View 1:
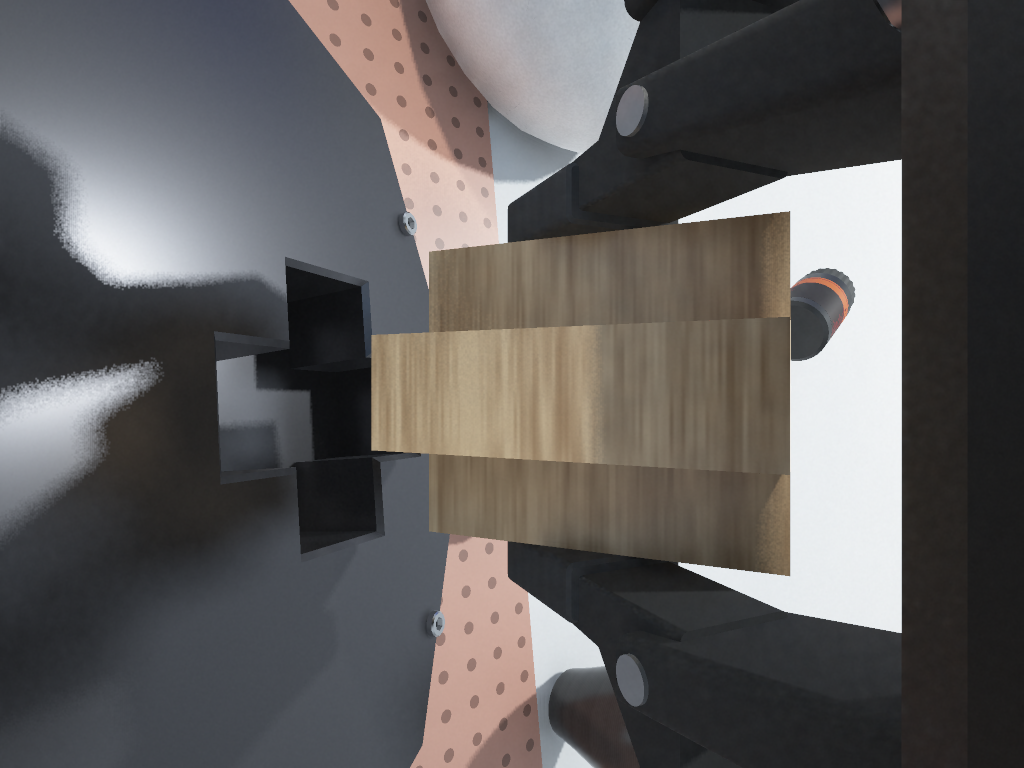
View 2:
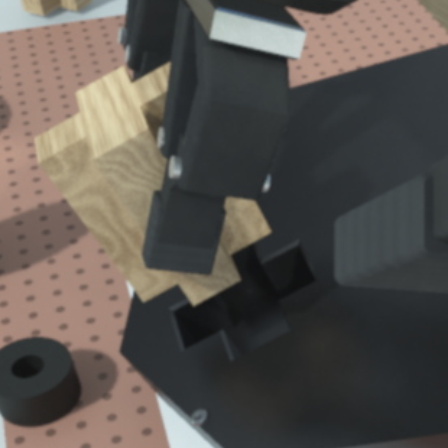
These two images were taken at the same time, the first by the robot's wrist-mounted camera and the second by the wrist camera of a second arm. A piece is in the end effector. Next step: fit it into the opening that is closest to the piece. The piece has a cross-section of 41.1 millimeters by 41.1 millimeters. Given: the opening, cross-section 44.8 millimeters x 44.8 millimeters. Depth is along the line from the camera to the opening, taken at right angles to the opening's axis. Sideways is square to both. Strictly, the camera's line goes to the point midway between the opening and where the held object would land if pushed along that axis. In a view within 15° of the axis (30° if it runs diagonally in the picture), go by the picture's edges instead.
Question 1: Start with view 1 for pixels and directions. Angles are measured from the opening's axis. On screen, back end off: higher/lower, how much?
Lower, 6°
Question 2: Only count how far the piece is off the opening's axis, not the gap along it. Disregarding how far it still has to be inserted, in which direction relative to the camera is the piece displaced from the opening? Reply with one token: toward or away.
away
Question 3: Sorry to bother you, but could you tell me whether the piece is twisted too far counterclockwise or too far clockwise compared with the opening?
Counterclockwise
